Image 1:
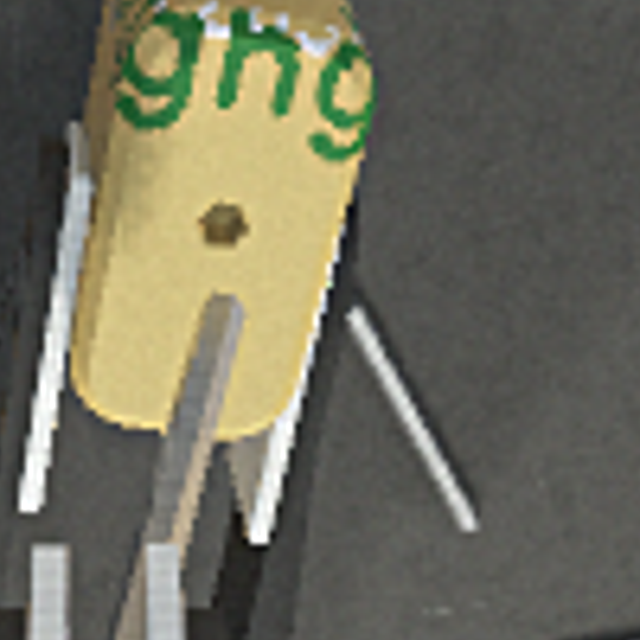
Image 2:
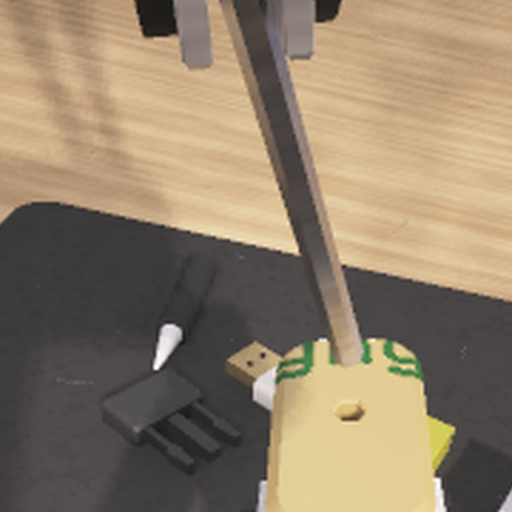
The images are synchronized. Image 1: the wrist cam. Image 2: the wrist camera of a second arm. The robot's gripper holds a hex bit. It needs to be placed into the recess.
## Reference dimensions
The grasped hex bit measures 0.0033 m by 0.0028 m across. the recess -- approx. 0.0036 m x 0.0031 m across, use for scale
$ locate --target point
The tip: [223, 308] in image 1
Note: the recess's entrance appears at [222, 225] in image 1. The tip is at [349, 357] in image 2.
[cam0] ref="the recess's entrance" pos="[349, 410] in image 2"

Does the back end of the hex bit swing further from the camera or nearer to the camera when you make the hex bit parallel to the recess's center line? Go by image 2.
further

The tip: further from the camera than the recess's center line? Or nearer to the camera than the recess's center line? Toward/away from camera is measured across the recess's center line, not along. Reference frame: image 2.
nearer

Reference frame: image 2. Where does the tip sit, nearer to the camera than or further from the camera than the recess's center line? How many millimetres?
nearer, 2.1 mm

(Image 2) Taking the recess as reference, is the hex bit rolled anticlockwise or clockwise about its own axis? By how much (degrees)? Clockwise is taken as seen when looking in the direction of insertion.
Unclear from this view: probably between 16 degrees clockwise and 20 degrees anticlockwise. A closer look or another angle would help.

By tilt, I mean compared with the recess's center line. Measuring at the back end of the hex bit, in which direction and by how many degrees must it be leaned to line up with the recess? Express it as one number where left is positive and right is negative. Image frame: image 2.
-10°
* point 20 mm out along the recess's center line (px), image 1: [240, 360]
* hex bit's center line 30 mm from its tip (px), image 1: [139, 620]
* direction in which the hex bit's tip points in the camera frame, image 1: [0.21, -0.74, 0.64]
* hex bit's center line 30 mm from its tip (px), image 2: [269, 83]
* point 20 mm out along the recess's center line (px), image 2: [347, 248]
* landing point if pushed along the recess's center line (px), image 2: [350, 422]
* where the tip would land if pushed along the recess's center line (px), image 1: [216, 251]

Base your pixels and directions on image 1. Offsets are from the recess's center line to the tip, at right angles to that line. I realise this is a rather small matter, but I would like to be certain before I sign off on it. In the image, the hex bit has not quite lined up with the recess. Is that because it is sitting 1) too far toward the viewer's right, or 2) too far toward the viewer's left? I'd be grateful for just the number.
2
